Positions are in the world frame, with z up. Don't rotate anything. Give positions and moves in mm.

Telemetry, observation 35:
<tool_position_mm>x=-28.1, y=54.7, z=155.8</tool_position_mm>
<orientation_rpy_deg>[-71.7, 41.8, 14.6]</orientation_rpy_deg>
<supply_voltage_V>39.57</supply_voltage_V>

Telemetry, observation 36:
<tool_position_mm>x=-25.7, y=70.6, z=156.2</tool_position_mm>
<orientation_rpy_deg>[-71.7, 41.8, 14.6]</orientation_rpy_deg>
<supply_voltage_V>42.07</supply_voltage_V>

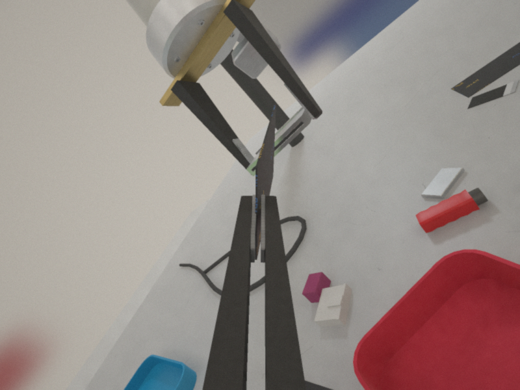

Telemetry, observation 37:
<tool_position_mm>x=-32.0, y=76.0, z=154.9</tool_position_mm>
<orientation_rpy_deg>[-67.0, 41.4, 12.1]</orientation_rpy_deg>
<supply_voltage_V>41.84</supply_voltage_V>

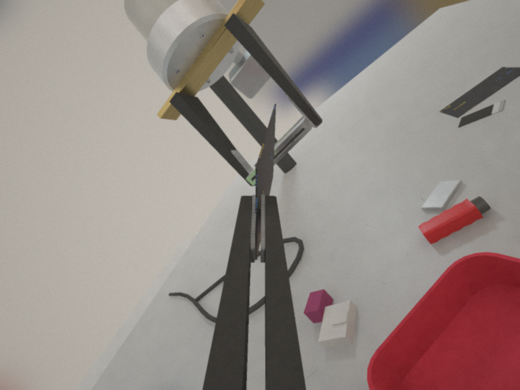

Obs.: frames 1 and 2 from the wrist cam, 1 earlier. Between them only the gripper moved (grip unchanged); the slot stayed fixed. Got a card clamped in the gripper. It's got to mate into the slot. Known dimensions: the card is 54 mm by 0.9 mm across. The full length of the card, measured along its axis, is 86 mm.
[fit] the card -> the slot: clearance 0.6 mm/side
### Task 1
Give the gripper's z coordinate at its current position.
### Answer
154.9 mm
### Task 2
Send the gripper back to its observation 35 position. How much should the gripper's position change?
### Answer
x=3.9, y=-21.3, z=0.9
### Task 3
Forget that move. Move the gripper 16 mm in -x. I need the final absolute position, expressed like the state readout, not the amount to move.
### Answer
x=-48.0, y=76.0, z=154.9
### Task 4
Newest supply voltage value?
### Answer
41.84 V
